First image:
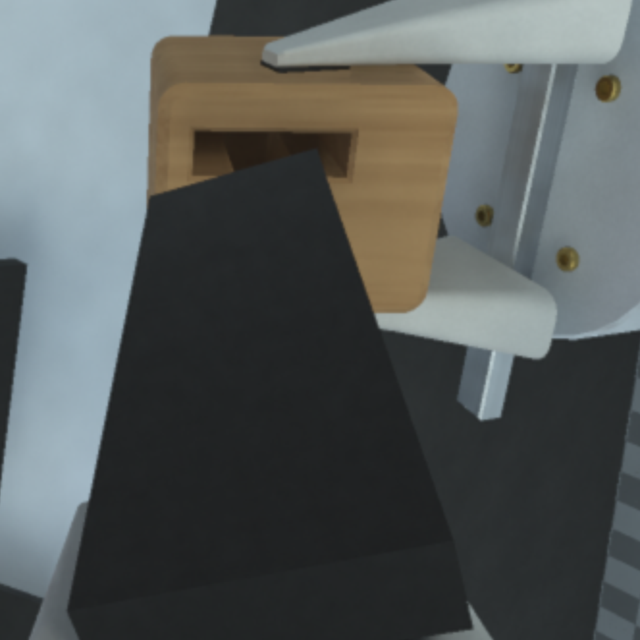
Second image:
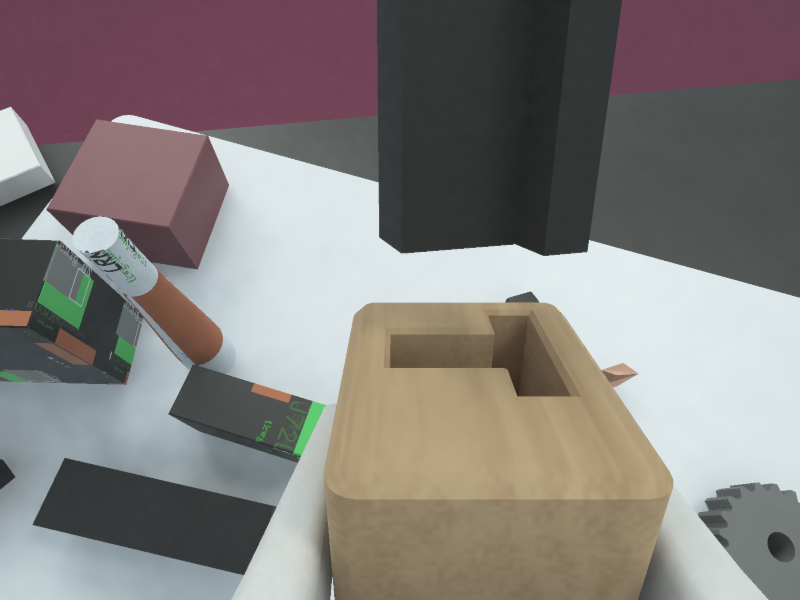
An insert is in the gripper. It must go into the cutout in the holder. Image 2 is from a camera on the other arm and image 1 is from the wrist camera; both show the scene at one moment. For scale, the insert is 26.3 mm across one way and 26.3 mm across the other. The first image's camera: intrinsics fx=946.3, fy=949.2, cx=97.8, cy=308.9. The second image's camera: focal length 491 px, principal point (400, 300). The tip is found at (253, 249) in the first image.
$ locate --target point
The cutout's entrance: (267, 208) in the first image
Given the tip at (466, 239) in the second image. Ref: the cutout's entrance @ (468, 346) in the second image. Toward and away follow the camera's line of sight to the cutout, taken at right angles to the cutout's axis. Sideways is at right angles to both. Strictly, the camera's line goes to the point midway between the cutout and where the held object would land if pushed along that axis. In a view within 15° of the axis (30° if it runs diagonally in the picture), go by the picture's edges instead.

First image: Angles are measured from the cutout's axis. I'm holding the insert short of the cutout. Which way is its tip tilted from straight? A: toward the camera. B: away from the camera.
B

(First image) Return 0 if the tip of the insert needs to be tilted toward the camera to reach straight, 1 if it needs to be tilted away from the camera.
0

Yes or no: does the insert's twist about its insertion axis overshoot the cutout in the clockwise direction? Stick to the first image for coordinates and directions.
No

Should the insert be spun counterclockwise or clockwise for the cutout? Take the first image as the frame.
Clockwise
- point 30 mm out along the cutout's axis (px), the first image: (295, 277)
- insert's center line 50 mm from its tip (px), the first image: (269, 415)
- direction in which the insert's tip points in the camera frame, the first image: [0.11, -0.42, 0.90]
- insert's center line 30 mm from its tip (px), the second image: (477, 31)
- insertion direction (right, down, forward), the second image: [0.00, 0.91, 0.42]
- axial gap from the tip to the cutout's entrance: 17.4 mm
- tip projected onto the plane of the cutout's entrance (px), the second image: (461, 333)
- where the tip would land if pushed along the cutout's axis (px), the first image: (240, 212)

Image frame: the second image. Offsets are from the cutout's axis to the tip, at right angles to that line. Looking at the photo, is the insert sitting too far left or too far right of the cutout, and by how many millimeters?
Too far left, 1.5 mm
